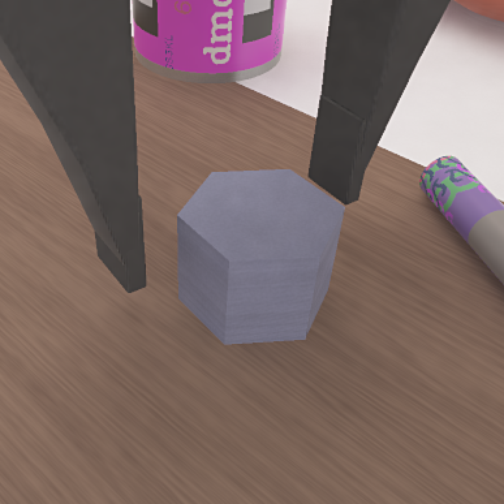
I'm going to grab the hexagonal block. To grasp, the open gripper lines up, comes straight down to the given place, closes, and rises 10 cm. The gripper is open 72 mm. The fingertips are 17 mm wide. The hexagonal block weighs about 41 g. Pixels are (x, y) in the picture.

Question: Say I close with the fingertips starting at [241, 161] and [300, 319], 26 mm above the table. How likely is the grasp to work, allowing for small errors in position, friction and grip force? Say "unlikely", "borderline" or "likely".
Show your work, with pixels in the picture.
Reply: Way in: clear.
The fingers overlap it by 6 mm from their tips.
Width at the pads: 41 mm
Once gripped, the pads press on it head-on.
Weight: about 41 g
Center of mass: [257, 254], 2 mm horizontally from the middle of where it's gripped
The pads can hold that.
Answer: likely
